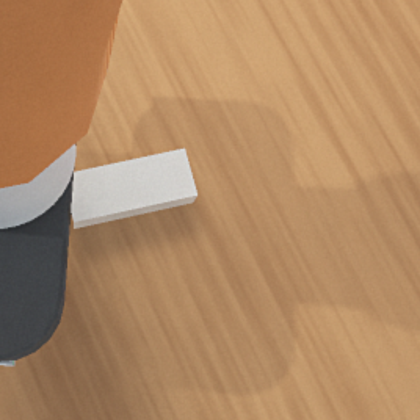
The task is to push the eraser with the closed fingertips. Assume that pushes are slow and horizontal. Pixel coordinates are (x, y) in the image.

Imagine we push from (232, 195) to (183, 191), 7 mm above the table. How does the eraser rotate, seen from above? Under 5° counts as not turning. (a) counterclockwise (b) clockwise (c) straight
c
